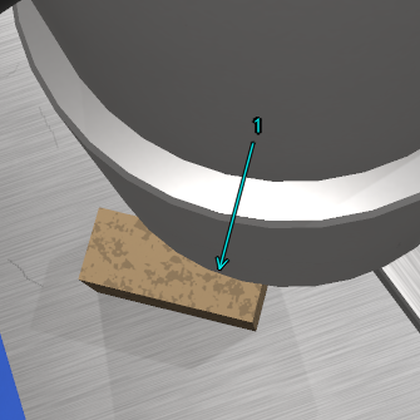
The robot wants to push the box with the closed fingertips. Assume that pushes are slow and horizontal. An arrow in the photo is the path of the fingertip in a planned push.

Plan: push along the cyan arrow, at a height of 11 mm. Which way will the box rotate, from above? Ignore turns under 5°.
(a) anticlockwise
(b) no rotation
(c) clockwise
c

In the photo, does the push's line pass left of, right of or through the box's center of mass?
Right of it

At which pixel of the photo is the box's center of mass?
[180, 271]

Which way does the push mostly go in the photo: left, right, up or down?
down

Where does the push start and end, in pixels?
From [253, 143] to [219, 268]
